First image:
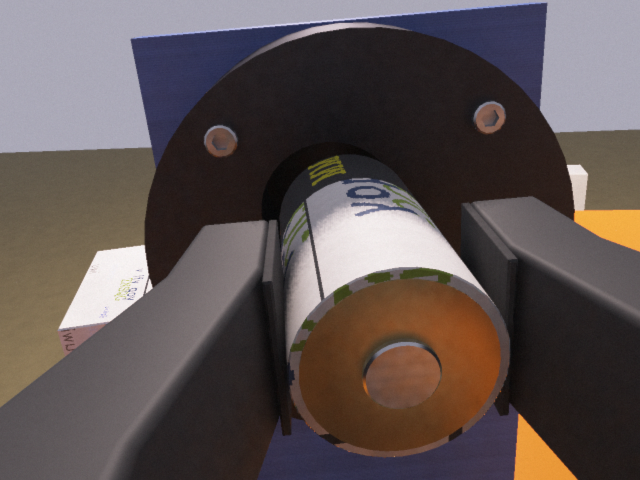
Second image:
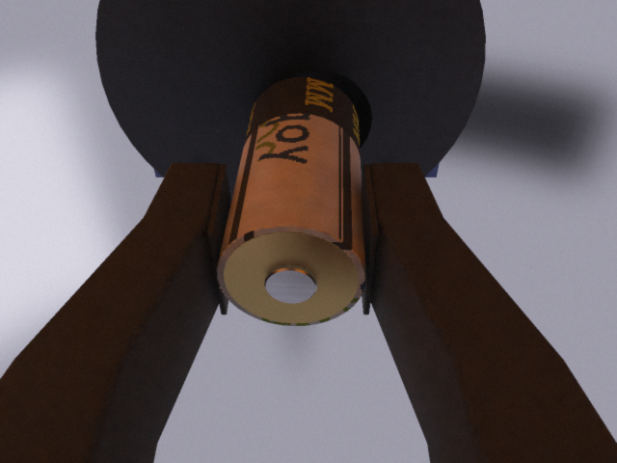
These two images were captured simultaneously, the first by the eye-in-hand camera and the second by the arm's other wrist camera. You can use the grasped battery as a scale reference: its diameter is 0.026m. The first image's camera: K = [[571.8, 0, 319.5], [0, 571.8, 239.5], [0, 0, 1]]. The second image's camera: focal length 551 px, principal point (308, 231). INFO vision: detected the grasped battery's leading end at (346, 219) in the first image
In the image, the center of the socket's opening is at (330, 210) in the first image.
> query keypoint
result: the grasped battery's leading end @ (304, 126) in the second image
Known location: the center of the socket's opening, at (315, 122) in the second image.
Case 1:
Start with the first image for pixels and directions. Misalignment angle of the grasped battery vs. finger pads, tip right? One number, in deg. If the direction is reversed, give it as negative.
-2.3

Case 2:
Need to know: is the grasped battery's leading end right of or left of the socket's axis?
Right

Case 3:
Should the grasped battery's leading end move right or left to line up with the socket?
Left

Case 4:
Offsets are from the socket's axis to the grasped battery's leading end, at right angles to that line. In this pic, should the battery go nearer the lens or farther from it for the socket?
Nearer

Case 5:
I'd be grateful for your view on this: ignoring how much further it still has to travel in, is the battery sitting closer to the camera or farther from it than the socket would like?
farther

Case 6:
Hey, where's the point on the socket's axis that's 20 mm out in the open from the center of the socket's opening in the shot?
(337, 250)

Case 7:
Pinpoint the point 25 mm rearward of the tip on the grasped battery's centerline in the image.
(366, 275)

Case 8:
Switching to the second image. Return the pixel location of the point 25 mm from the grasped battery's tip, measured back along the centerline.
(298, 191)

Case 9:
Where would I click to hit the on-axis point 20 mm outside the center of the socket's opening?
(316, 170)

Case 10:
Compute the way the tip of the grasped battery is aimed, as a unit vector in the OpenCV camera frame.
[0.04, -0.68, 0.73]

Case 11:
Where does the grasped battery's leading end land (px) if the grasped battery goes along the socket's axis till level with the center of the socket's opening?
(304, 118)

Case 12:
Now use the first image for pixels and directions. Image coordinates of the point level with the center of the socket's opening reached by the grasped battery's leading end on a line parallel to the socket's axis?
(344, 213)
